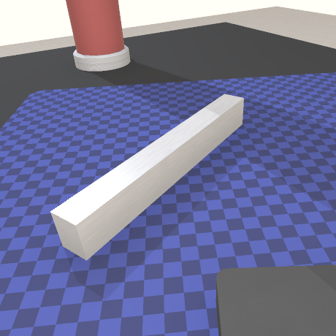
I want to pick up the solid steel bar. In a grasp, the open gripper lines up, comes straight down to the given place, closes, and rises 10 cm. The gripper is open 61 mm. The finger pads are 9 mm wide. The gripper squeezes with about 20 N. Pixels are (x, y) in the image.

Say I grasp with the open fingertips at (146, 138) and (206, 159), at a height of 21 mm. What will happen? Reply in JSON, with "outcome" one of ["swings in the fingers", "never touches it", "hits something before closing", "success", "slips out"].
{"outcome": "success"}
